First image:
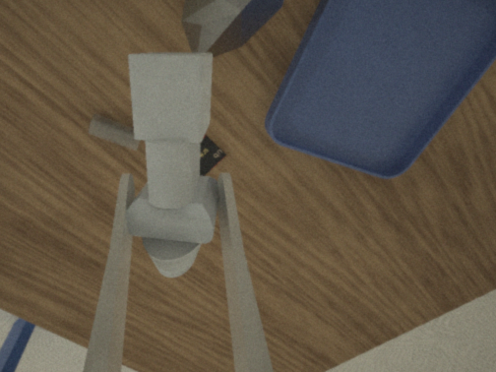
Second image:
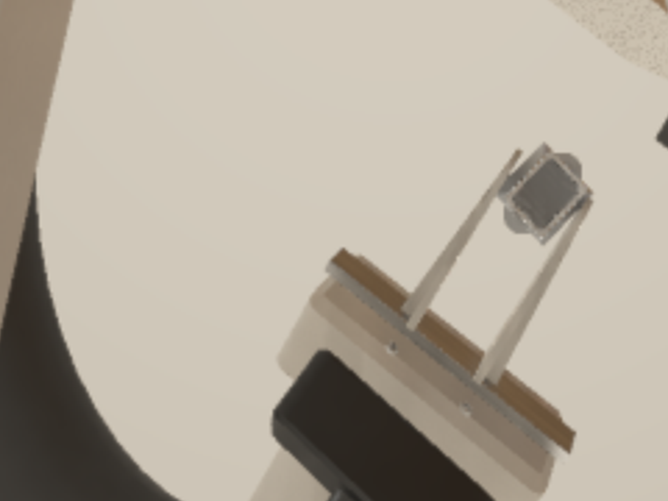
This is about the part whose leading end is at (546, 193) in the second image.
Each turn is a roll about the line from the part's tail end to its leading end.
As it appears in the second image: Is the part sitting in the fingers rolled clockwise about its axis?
yes
